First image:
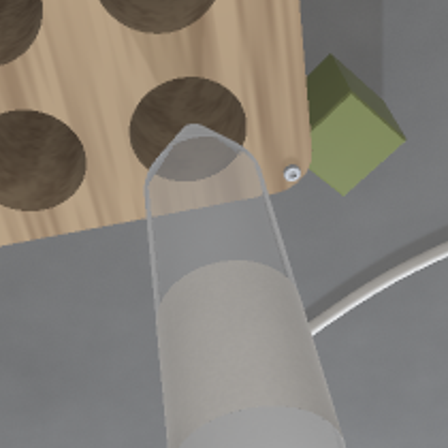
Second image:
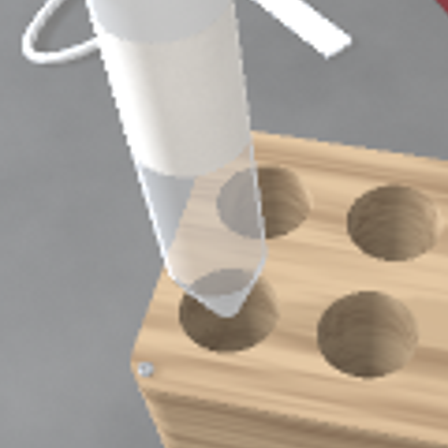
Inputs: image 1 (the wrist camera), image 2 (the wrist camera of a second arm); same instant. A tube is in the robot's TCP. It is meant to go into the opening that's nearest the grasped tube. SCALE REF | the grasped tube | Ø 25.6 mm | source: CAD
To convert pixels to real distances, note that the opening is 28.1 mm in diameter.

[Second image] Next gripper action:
It's lined up and straight, so guide it straight in.
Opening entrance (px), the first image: (188, 131)
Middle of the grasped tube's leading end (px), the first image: (193, 135)
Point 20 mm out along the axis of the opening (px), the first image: (197, 176)
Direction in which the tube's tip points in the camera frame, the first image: [-0.09, -0.61, 0.79]
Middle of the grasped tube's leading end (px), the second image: (227, 307)
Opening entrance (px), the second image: (229, 309)
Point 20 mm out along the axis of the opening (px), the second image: (220, 264)
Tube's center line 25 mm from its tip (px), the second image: (214, 249)
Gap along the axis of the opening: 2.3 mm
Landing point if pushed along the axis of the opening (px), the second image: (228, 312)
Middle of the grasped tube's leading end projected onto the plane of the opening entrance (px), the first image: (192, 130)
